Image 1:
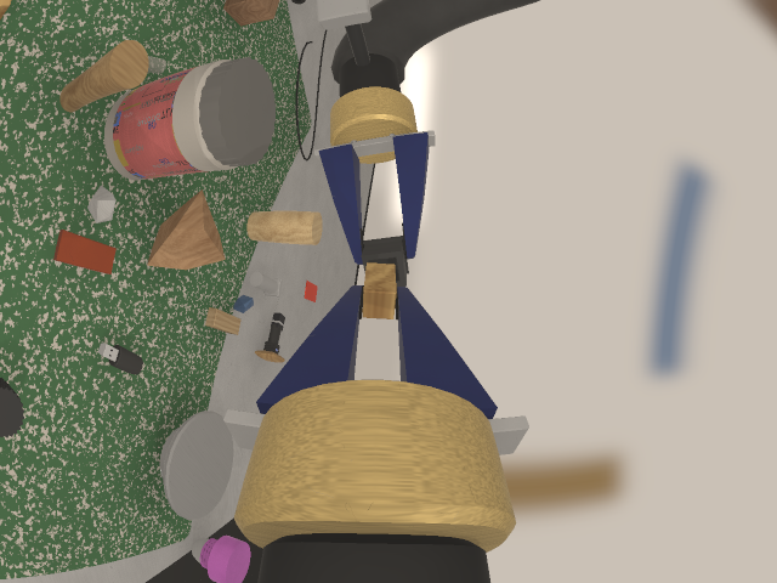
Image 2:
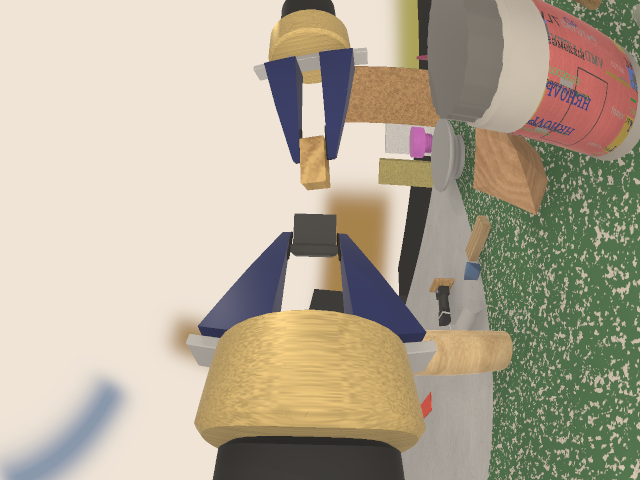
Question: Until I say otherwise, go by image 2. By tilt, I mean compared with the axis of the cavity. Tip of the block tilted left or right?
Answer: Right
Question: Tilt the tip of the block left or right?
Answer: Left
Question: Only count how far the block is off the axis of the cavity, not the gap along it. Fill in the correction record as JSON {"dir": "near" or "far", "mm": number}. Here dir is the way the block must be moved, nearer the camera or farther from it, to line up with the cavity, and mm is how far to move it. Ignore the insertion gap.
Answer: {"dir": "far", "mm": 9}
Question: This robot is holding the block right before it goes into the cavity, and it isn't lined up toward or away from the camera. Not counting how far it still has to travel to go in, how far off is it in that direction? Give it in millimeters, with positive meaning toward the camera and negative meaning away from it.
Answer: +9 mm
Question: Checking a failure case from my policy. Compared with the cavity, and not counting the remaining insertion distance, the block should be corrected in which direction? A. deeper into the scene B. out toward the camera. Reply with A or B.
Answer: A
